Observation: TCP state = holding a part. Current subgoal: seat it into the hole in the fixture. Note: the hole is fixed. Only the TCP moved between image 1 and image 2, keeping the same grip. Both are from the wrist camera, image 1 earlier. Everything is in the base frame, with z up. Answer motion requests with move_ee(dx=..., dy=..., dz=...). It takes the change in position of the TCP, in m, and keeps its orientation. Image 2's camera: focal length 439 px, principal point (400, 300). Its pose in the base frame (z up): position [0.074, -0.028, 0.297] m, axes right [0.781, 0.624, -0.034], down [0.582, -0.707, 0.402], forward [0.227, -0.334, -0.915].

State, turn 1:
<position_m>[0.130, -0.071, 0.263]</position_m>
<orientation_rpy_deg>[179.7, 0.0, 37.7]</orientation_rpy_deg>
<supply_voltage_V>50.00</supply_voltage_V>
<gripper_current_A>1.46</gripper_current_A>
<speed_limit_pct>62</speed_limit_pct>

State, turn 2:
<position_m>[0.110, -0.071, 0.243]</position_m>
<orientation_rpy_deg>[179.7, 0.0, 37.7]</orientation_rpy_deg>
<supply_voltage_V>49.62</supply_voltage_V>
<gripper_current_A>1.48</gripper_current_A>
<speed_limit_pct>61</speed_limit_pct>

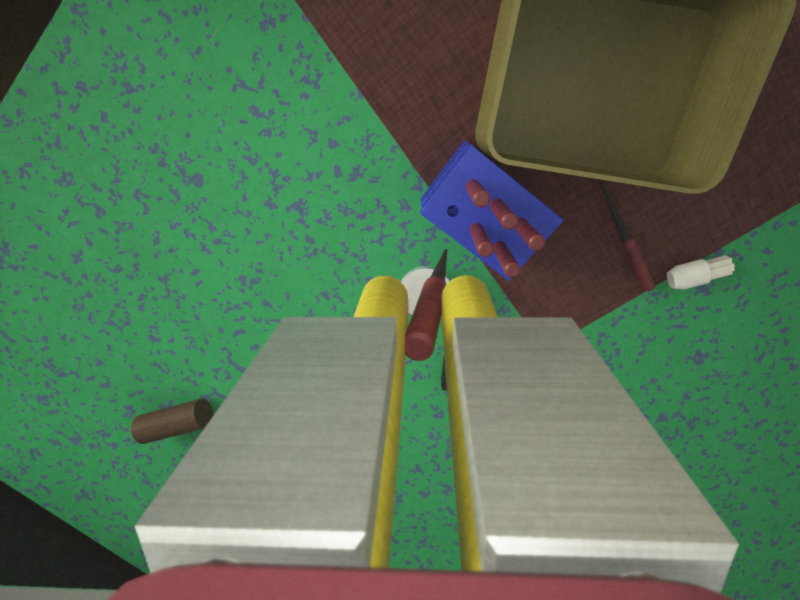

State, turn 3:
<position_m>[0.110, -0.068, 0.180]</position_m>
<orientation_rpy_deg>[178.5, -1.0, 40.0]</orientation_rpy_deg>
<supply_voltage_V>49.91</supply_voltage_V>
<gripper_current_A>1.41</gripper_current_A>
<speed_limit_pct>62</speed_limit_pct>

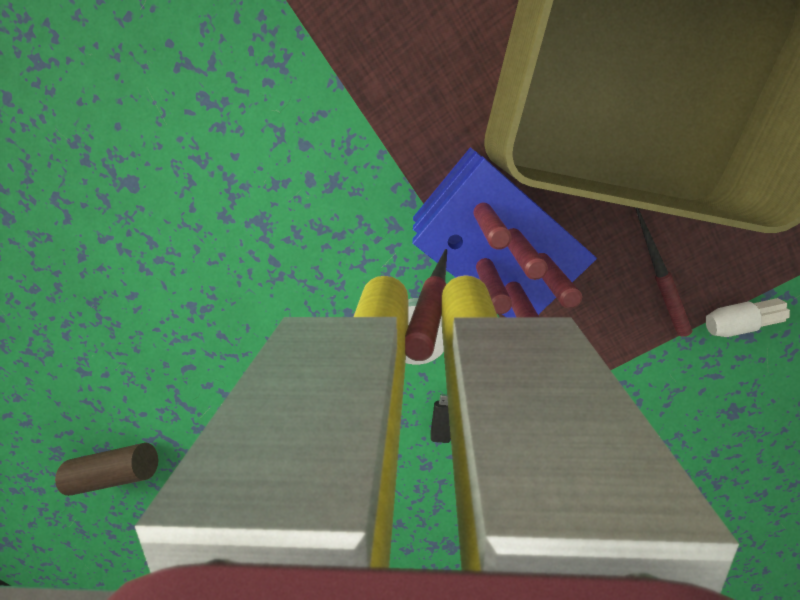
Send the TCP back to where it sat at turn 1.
move_ee(dx=0.020, dy=-0.003, dz=0.083)
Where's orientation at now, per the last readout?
[178.5, -1.0, 40.0]
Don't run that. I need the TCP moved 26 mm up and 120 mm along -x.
move_ee(dx=-0.120, dy=0.000, dz=0.026)
